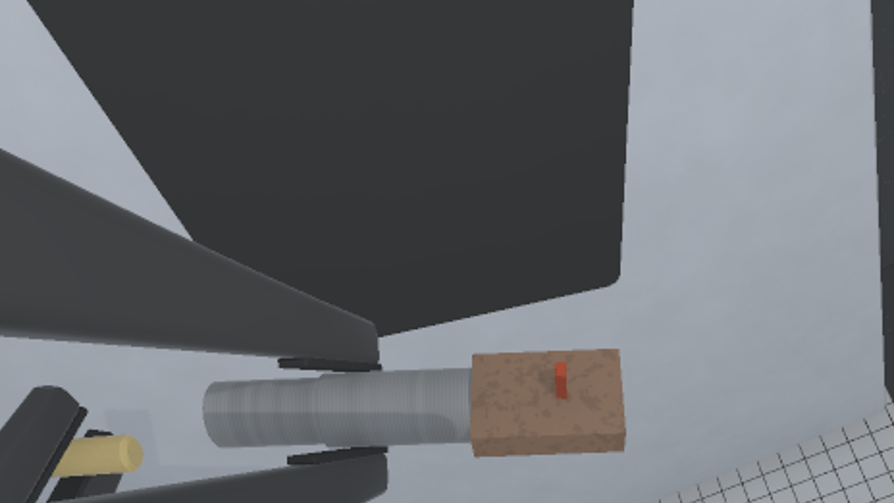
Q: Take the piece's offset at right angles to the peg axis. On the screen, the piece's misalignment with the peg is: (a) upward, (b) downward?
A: (a) upward

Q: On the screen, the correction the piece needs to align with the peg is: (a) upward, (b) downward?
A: (b) downward

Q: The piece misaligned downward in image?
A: No

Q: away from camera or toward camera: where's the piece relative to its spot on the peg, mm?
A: toward camera, 6 mm

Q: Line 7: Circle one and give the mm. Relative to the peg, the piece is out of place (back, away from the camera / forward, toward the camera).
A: Forward, toward the camera, 6 mm

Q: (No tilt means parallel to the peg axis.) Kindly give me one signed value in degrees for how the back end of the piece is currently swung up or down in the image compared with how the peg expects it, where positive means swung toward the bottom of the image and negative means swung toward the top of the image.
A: +2°

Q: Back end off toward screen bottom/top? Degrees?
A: Toward screen bottom, 2°

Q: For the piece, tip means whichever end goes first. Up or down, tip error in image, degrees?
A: Up 2°
